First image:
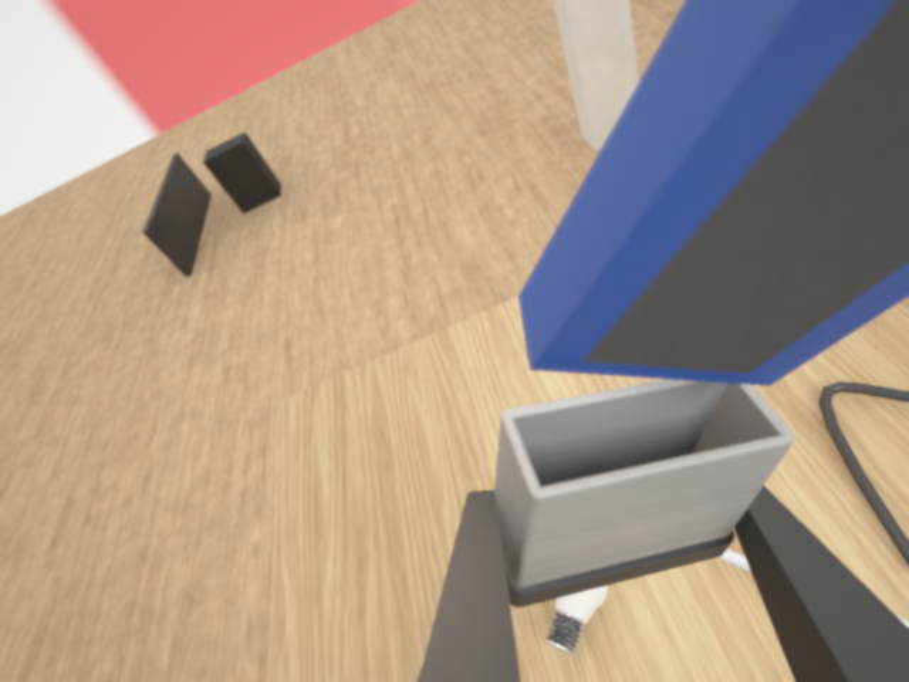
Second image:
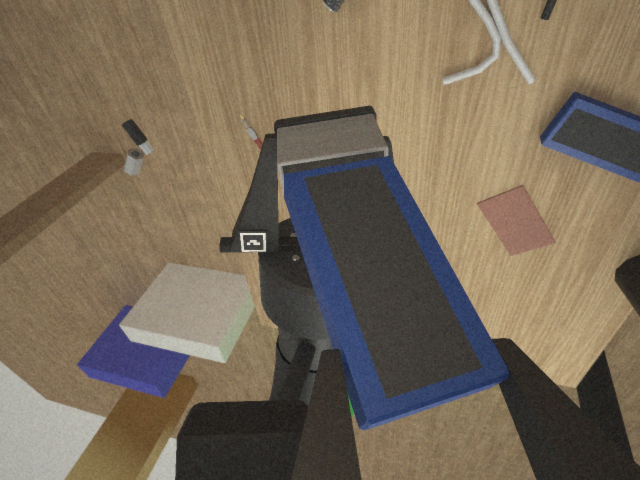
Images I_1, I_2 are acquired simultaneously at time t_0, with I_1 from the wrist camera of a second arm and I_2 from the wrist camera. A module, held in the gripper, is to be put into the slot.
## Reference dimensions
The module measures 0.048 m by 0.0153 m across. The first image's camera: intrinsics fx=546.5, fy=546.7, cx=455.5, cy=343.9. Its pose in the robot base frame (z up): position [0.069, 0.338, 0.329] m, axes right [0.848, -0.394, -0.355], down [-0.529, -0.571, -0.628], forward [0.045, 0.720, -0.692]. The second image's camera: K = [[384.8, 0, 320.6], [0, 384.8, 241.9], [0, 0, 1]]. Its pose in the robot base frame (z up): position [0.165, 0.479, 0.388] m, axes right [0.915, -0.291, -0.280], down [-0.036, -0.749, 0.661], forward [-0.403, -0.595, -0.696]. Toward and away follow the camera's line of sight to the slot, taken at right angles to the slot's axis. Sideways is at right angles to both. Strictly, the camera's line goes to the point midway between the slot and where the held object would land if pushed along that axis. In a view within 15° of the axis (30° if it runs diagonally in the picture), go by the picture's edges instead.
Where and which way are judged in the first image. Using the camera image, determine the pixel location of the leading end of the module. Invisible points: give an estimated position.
[642, 345]
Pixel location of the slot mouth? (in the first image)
[646, 423]
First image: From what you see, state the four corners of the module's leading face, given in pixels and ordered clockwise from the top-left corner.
[522, 306], [735, 326], [757, 382], [532, 367]
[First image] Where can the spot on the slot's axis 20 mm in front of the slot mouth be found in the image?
[674, 349]
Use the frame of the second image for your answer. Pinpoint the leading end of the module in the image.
[335, 175]
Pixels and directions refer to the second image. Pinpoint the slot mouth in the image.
[334, 173]
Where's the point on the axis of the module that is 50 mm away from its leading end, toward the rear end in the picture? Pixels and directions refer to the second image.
[377, 270]
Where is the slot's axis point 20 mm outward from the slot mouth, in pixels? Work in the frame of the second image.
[339, 197]
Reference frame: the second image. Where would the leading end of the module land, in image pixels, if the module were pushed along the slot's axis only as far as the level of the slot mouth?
[332, 159]
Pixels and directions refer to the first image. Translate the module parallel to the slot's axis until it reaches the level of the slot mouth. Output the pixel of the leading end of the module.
[626, 394]
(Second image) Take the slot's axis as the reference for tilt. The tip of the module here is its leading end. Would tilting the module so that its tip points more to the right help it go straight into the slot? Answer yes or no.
yes
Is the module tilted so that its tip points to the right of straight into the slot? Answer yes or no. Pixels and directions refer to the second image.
no
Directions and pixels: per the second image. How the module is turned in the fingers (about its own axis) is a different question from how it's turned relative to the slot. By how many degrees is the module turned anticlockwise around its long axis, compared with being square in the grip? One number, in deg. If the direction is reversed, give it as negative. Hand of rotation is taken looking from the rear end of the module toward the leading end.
-2
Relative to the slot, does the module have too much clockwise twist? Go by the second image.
Yes.
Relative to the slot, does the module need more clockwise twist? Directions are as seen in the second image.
No.
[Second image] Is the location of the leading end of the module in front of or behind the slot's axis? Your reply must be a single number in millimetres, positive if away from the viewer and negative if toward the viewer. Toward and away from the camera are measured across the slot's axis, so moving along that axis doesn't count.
-8
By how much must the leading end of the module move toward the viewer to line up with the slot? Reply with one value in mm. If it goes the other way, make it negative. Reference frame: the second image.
-8
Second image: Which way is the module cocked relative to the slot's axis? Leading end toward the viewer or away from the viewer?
toward
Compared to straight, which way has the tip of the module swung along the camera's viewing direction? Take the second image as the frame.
Toward the camera
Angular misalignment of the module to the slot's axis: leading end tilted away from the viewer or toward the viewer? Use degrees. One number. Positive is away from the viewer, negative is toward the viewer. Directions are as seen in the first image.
6
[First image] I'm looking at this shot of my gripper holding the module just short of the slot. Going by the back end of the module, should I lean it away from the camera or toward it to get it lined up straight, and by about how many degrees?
Away from the camera, 6°
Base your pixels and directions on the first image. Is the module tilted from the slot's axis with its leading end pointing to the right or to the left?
left
